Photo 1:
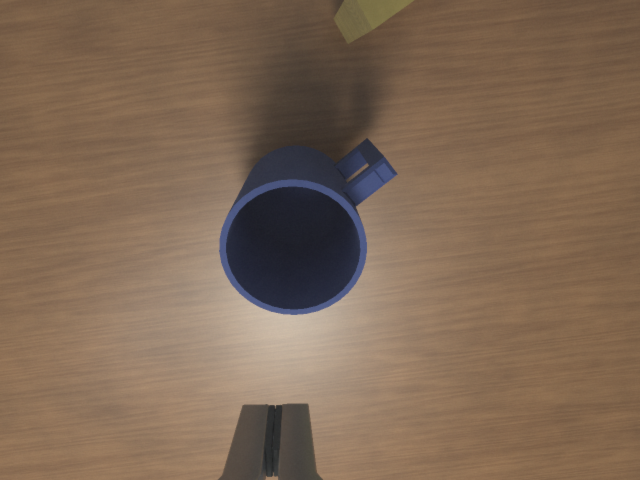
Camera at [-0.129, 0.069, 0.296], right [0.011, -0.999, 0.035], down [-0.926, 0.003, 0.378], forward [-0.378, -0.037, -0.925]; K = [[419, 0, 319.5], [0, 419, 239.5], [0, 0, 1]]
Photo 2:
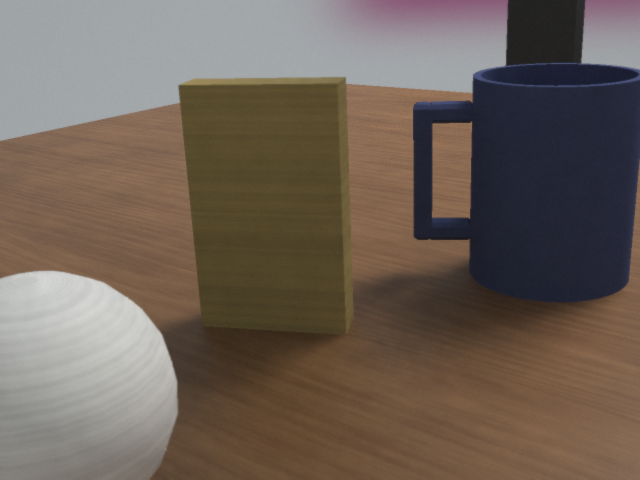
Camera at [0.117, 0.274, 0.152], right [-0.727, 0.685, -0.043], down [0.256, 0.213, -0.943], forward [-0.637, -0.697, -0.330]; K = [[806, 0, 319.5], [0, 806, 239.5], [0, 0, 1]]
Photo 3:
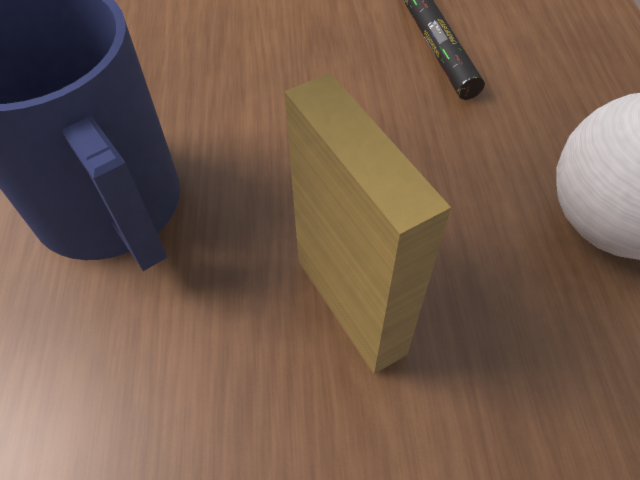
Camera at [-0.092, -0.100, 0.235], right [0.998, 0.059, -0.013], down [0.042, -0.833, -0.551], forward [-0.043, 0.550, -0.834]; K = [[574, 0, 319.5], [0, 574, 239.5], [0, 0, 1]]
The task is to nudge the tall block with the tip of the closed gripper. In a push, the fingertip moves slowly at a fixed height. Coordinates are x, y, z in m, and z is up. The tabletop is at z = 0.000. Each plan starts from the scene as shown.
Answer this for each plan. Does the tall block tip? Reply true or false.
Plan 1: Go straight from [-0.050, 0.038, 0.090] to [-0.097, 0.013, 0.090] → true
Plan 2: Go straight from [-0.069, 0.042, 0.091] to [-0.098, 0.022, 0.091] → true
